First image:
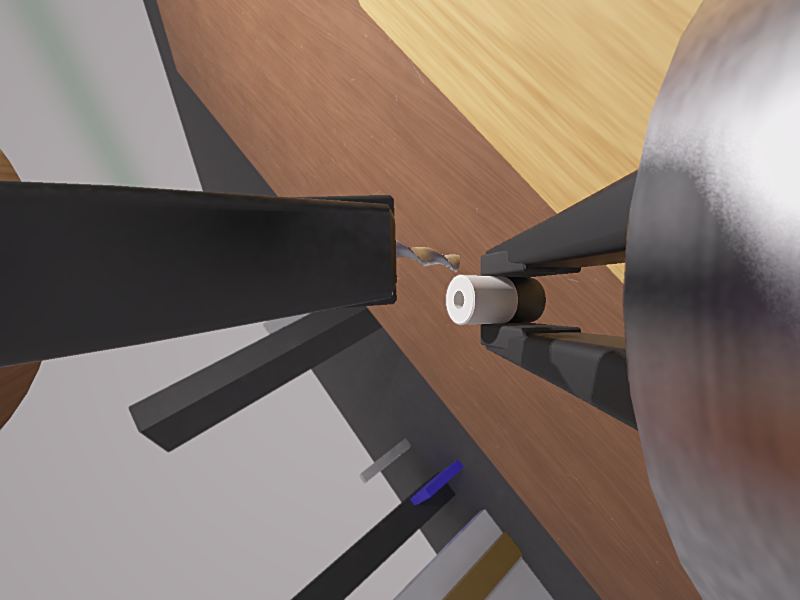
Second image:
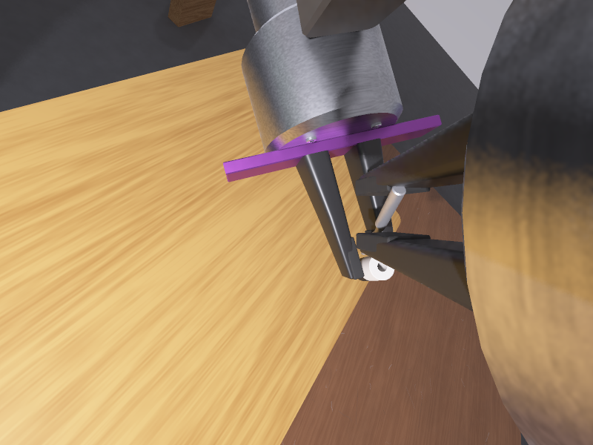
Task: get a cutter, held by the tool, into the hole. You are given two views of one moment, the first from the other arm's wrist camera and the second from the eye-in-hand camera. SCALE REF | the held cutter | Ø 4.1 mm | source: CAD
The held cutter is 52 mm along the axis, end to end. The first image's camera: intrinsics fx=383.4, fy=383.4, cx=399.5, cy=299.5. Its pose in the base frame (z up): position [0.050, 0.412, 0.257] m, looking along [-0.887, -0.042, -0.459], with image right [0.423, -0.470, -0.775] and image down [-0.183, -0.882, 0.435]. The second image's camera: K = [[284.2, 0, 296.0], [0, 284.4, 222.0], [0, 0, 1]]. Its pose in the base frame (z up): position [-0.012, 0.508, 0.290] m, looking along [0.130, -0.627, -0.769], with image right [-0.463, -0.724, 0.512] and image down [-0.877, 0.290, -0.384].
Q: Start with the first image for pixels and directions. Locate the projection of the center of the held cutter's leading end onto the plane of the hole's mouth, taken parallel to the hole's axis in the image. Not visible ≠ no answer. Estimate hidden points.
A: (479, 264)
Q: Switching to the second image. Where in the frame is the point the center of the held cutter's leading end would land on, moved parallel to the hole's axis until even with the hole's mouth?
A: (360, 254)
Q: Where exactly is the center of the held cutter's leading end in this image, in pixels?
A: (365, 252)
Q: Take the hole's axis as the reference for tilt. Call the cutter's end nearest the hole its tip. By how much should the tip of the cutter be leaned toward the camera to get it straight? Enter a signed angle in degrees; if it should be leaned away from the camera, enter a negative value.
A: 6°
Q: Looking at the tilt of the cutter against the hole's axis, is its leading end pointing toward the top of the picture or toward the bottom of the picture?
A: Down
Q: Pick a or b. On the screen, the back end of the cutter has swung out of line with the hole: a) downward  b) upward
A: b
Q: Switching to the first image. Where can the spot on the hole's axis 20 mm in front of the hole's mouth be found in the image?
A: (388, 300)
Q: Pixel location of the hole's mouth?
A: (458, 300)
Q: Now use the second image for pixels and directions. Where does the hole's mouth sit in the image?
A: (382, 266)
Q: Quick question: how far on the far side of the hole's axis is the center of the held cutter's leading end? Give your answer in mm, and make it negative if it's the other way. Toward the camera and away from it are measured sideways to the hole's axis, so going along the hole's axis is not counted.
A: -9.1
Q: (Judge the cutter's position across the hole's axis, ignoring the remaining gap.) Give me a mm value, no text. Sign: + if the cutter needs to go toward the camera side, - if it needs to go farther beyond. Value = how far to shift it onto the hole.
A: -9.1
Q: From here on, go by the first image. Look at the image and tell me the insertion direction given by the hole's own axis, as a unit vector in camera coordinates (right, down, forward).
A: [0.90, 0.00, 0.43]
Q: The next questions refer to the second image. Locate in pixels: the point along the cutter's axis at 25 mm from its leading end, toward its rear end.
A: (378, 228)
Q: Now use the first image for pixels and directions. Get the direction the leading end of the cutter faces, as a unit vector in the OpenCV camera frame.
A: [0.74, 0.08, 0.67]
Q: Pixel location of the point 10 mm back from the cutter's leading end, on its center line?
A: (426, 257)
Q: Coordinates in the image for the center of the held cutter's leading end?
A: (456, 263)
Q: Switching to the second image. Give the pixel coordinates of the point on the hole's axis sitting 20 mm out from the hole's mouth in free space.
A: (403, 263)
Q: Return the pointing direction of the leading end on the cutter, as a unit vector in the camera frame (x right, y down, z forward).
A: [0.02, 0.45, 0.89]
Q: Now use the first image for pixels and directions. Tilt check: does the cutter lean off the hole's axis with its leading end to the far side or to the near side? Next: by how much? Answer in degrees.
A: 16° to the far side
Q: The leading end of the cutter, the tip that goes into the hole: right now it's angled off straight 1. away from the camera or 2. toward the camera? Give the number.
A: 1
